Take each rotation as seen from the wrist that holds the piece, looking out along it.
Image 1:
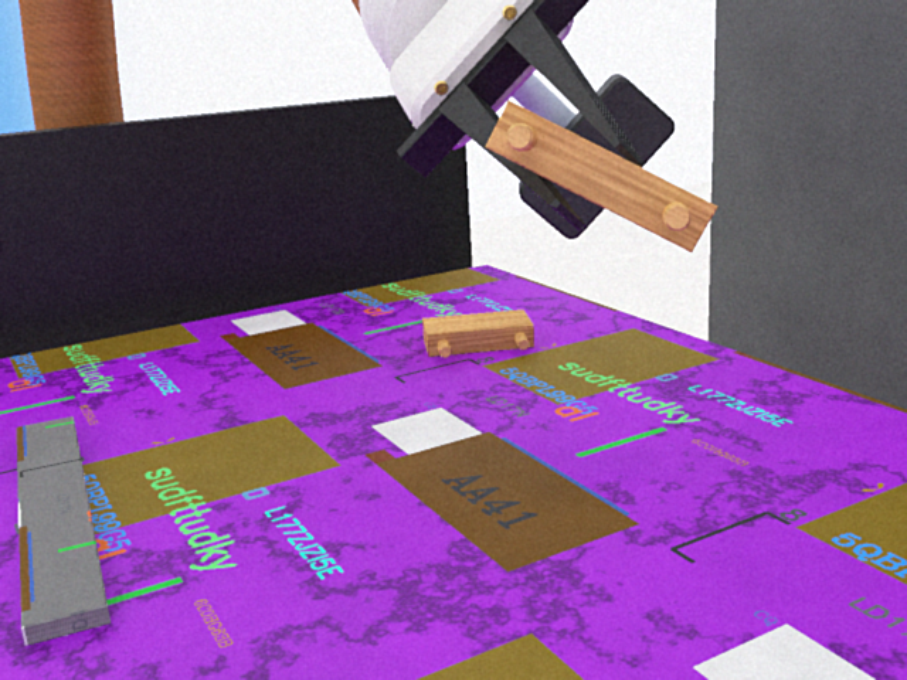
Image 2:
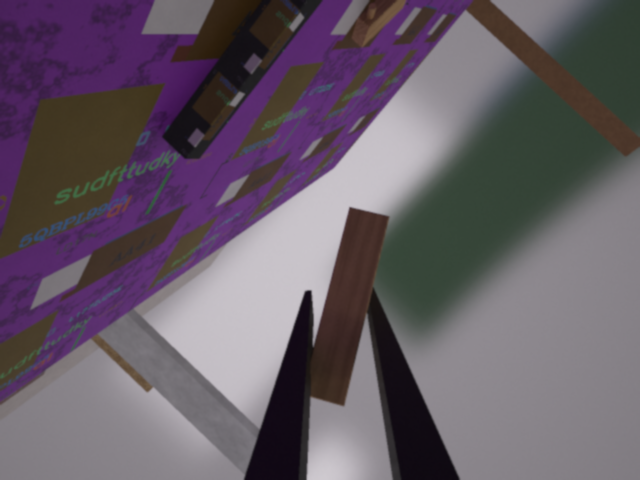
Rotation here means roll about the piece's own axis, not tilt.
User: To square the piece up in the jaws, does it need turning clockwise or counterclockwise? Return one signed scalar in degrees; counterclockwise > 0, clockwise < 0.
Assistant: +17
